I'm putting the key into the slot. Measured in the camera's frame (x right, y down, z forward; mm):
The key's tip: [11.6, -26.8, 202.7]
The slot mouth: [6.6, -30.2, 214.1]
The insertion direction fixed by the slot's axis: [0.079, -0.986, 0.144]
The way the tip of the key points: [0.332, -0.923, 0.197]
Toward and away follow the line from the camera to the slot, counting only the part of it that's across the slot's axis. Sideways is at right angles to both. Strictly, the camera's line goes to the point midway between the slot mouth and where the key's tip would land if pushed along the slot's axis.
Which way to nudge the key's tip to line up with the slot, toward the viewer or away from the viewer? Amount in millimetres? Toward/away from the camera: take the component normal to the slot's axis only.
10.7 mm away

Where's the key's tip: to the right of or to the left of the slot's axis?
Right

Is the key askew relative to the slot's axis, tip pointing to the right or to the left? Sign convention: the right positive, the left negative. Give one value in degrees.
14.8

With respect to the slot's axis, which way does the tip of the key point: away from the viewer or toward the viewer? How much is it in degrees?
4.0 deg away
